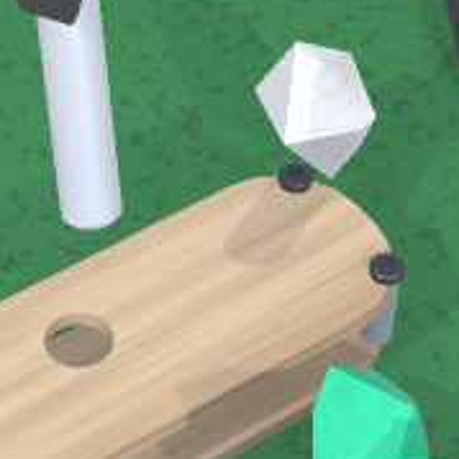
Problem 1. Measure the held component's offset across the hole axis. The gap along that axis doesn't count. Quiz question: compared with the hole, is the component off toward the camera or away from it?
Toward it
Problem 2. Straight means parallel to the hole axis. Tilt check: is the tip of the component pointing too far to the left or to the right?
right
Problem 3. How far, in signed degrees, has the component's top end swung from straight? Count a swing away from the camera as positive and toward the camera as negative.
+21°
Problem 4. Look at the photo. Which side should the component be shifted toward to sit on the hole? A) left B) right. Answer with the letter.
A
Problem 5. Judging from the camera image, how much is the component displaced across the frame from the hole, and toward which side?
2.5 mm toward the right
